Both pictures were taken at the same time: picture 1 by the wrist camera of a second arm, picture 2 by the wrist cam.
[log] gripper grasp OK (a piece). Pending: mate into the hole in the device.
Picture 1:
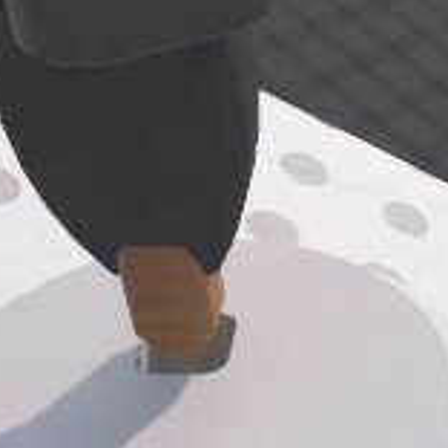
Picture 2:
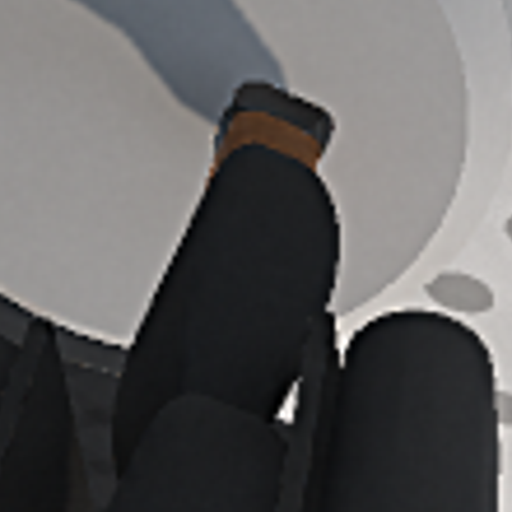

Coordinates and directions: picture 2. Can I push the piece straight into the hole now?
Yes. It's lined up and straight, so push it straight in.
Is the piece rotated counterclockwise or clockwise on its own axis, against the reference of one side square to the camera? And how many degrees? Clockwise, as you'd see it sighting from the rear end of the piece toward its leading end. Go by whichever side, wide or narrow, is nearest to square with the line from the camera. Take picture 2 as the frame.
clockwise, 11°
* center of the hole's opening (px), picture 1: [186, 342]
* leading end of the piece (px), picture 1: [186, 341]
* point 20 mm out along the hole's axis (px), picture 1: [114, 17]
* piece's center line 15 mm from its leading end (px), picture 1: [135, 109]
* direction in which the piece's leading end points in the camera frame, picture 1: [0.00, 0.73, 0.69]
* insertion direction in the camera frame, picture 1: [0.00, 0.73, 0.69]
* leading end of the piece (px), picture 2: [270, 137]
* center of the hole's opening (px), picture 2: [272, 135]
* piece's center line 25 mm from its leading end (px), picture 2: [200, 440]
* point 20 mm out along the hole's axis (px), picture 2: [219, 366]
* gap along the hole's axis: 0.2 mm
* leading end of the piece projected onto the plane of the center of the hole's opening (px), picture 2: [270, 136]
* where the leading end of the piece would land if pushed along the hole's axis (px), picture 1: [187, 343]
